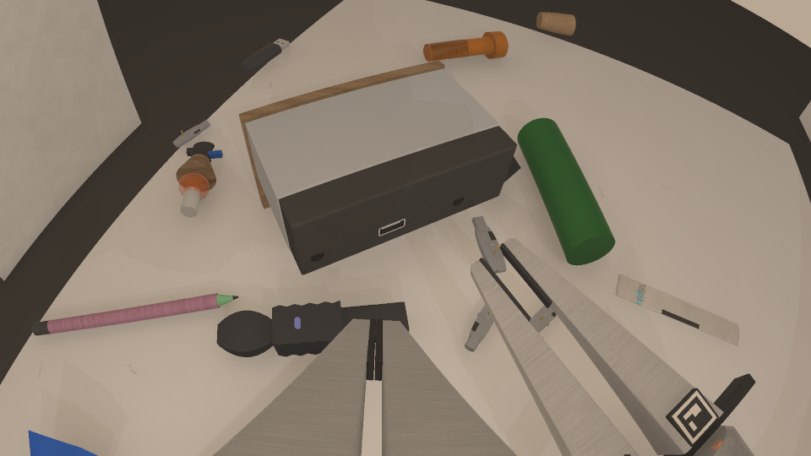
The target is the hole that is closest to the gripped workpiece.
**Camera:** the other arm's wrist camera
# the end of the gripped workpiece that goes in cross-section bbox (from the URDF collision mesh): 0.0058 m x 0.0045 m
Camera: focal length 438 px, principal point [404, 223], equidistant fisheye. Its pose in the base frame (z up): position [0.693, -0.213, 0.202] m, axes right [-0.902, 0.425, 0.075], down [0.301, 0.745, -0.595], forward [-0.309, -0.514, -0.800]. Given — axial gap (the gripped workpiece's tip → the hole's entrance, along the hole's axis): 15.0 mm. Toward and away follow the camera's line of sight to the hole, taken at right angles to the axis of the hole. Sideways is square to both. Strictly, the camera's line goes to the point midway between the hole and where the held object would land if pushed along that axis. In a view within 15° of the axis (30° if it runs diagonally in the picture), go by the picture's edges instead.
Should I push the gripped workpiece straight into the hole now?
No. Swing the gripped workpiece's rear end 12 degrees right and 10 degrees away from the camera, pivoting on its leading end. Twist it 3 degrees counterclockwise, as seen from its rear end. Shift the gripped workpiece 2 mm left and 3 mm away from the camera. Then push it straight in.
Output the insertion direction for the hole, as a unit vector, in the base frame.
[0.06, -1.00, 0.00]
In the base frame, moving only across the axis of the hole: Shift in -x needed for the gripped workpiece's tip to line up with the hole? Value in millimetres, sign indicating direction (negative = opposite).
0
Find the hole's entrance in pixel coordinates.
[458, 201]
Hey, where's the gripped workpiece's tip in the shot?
[477, 218]
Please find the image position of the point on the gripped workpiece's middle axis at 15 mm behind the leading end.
[488, 244]
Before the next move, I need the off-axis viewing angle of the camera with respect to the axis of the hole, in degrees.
62
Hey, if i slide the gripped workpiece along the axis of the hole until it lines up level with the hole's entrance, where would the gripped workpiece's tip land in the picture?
[460, 196]
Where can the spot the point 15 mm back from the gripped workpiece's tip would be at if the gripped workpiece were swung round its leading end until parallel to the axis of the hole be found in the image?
[495, 242]
